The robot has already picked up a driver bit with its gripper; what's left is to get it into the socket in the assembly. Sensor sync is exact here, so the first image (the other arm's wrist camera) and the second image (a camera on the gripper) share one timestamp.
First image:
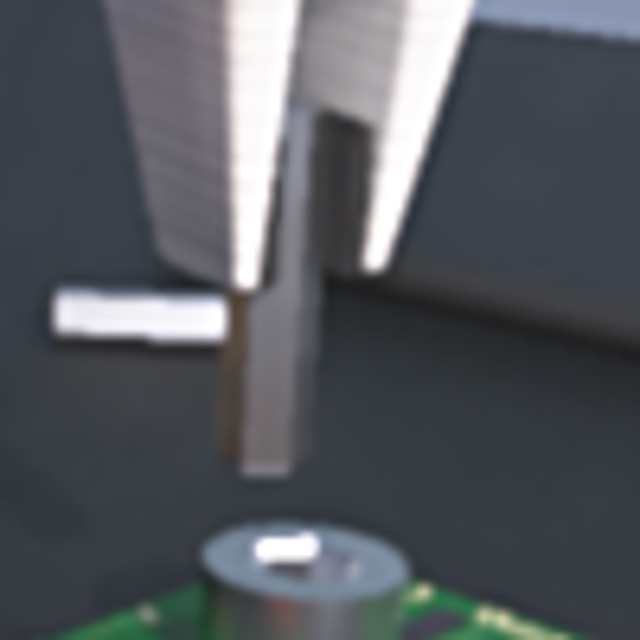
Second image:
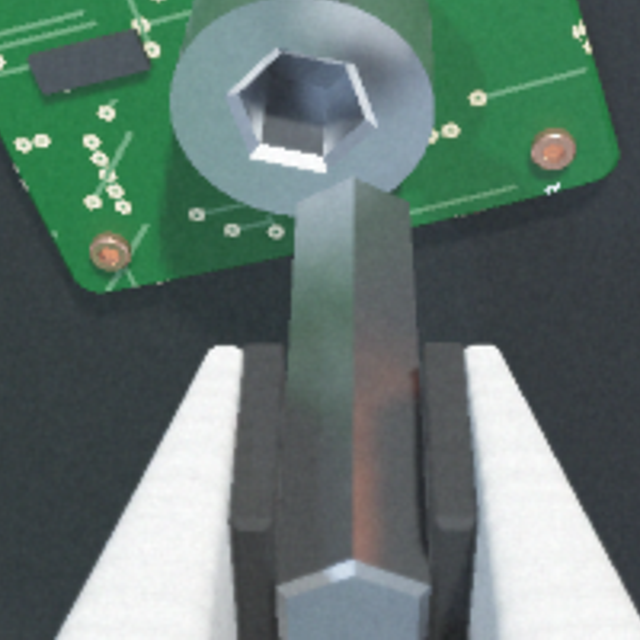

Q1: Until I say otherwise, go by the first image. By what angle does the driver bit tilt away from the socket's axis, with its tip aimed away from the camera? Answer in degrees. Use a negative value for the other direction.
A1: 1.7
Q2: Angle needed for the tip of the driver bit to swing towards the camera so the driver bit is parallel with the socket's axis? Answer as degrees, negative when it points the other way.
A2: 1.7
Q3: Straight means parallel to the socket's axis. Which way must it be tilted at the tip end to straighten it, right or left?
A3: left
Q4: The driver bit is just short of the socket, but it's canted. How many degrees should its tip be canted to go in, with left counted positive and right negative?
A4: +1.5°
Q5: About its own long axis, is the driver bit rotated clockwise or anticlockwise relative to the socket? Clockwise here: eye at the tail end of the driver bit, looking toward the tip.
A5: clockwise
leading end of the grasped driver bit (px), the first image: (262, 460)
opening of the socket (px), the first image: (305, 561)
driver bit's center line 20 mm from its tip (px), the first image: (273, 267)
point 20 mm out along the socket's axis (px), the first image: (323, 373)
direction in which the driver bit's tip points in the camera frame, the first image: [-0.03, 0.90, 0.44]
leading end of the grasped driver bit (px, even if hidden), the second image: (353, 223)
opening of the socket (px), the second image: (301, 111)
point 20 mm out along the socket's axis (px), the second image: (281, 274)
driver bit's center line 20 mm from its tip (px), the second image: (353, 414)
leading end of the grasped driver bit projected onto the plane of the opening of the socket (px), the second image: (358, 143)
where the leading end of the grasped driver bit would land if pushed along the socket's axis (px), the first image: (254, 558)
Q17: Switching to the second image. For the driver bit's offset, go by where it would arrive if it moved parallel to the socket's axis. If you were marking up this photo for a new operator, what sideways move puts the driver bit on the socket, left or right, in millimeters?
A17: Left, 4.6 mm
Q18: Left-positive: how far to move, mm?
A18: 4.6 mm
